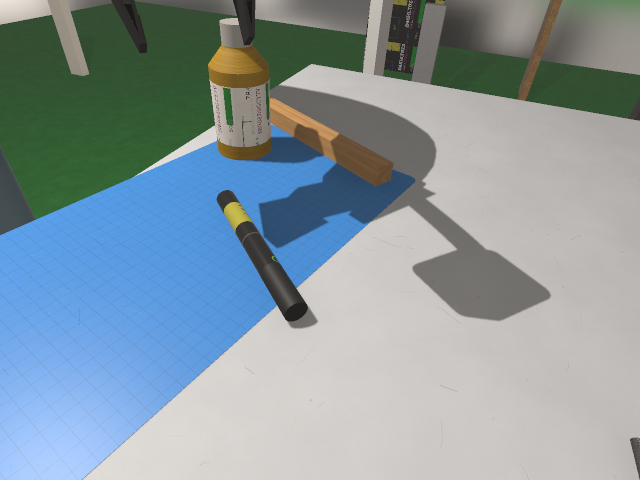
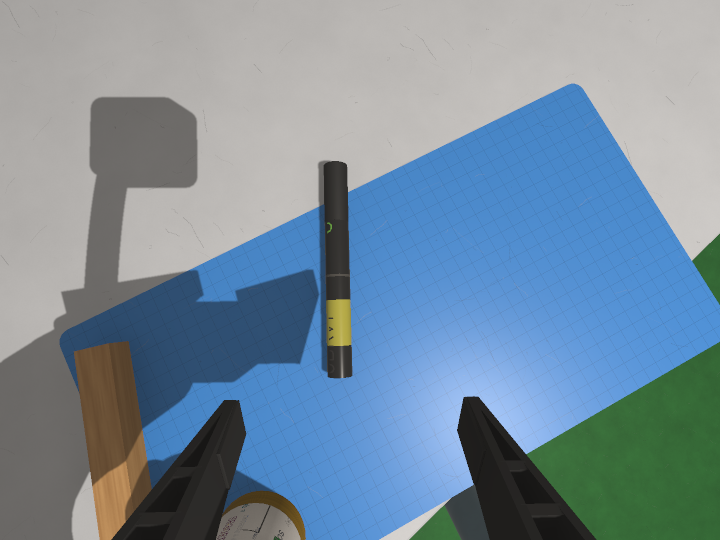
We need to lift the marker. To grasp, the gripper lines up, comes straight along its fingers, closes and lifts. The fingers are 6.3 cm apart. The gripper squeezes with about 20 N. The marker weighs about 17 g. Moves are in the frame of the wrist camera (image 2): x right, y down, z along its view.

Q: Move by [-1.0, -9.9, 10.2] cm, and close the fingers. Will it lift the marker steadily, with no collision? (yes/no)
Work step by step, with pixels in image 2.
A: Open fingertips: [284, 172] and [393, 172]
Their height above the table: 4.4 cm
Way in: clear.
Between the pads: nothing. They close 2.9 cm short of it.
Answer: no
